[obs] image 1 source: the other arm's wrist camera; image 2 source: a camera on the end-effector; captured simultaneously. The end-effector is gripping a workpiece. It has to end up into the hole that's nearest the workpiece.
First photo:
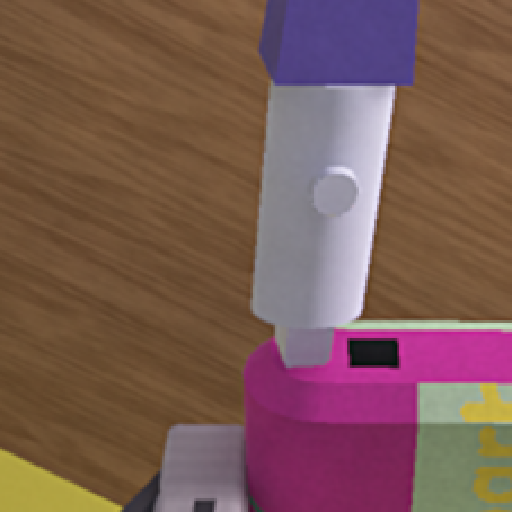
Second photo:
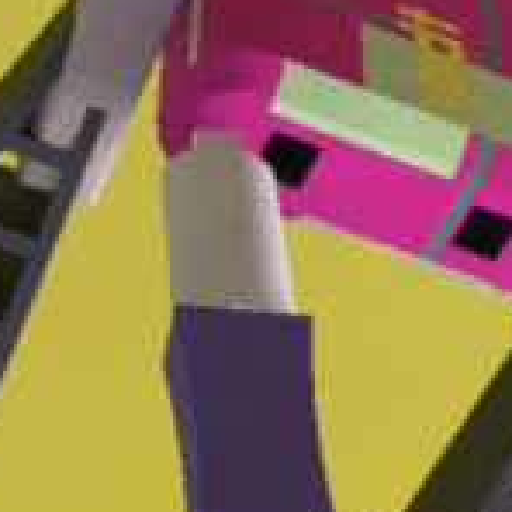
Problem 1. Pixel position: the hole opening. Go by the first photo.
(373, 352)
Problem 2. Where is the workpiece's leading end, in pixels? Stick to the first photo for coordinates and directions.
(301, 355)
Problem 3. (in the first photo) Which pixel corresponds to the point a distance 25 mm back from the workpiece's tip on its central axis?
(334, 68)
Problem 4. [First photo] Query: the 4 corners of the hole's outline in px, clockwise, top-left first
(347, 337), (398, 338), (400, 368), (348, 367)
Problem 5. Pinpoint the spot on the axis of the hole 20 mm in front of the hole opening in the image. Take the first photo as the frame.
(384, 132)
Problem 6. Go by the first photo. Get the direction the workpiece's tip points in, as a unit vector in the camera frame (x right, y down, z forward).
[-0.10, 0.75, 0.65]
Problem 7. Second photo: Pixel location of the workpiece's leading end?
(212, 145)
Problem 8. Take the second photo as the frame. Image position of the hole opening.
(286, 160)
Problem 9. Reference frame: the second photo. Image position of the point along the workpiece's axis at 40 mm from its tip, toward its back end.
(253, 479)
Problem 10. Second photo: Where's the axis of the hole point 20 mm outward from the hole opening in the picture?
(287, 307)
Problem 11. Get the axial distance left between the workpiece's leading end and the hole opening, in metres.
0.000 m
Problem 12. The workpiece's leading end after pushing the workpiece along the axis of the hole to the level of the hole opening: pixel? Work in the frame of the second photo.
(213, 143)
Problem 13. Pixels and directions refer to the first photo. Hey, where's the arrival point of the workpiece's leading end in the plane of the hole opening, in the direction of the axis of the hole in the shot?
(301, 358)
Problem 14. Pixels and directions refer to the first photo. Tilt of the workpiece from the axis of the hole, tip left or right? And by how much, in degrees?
Left, 5.4°
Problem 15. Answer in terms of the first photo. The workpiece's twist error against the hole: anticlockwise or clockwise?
The twist error is anticlockwise.
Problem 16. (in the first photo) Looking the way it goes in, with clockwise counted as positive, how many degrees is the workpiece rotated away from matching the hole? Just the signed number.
-13.3
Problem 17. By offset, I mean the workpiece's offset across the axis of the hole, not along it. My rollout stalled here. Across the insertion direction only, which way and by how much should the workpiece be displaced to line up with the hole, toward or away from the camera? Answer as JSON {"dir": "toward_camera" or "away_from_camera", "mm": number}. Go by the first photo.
{"dir": "away_from_camera", "mm": 1}
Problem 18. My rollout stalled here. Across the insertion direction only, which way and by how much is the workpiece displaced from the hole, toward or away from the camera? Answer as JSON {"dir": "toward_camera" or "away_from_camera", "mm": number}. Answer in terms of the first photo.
{"dir": "toward_camera", "mm": 1}
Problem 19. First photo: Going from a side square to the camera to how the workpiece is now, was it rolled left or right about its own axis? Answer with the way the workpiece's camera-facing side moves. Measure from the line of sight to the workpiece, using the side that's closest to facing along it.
Right
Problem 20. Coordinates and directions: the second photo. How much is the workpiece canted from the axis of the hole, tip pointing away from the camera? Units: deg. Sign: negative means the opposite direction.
-1.6
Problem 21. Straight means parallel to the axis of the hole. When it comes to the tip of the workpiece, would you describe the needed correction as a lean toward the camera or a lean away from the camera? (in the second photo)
Away
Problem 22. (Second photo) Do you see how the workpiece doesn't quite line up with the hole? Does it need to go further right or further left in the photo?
It needs to go further right.
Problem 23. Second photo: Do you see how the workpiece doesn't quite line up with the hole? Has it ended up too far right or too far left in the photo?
It's ended up too far left.
